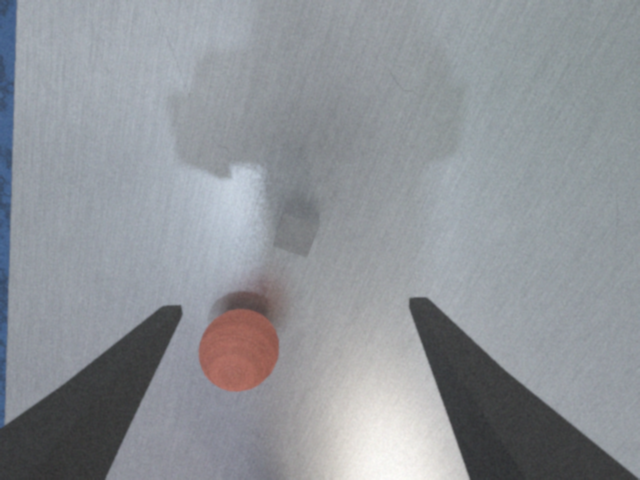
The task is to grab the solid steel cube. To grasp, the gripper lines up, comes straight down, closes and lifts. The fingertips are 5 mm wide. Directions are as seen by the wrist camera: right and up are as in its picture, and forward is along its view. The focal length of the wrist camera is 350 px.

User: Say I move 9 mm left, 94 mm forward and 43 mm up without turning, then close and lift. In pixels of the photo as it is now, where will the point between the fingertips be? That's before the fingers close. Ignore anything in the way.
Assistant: (291, 212)

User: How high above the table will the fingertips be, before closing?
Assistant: 12 mm

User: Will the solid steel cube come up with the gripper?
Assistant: No.
